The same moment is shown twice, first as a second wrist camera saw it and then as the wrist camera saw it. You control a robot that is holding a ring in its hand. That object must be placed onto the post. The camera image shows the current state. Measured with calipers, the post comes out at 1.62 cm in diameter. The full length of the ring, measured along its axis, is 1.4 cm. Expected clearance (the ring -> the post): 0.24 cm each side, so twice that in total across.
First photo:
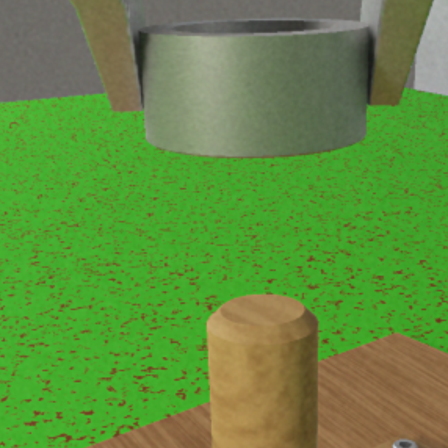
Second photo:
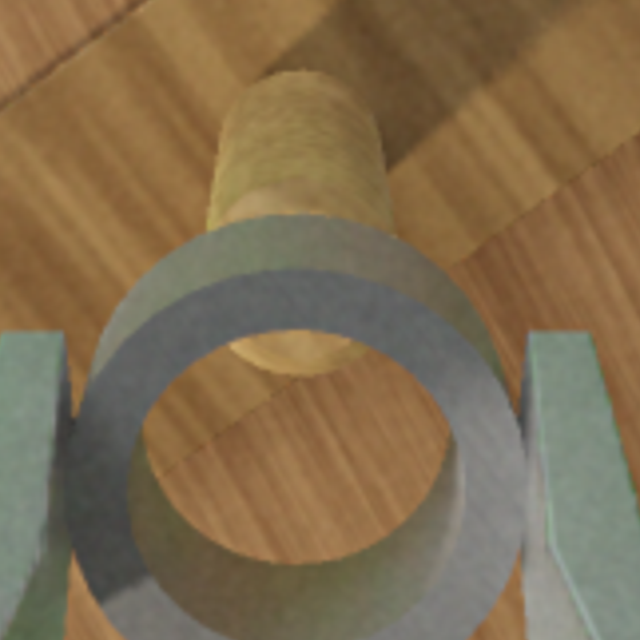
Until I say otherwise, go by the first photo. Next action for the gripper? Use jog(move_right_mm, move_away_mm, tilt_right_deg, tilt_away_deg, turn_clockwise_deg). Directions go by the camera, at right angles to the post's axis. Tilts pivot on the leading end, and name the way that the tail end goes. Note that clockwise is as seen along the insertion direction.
jog(0.4, 1.9, 0, 0, 0)
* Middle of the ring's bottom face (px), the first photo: (256, 135)
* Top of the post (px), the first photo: (262, 309)
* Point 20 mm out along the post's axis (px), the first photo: (259, 172)
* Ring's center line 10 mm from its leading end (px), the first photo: (254, 56)
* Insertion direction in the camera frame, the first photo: [0.02, 0.92, 0.38]
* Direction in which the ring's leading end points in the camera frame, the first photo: [0.02, 0.92, 0.38]
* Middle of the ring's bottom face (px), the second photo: (296, 417)
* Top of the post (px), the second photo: (301, 285)
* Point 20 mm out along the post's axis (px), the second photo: (301, 366)
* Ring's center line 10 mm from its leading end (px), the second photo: (295, 471)
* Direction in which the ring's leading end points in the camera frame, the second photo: [0.00, -0.16, 0.99]
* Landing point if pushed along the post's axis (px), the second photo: (296, 307)
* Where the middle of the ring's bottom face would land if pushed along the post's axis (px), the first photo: (259, 314)
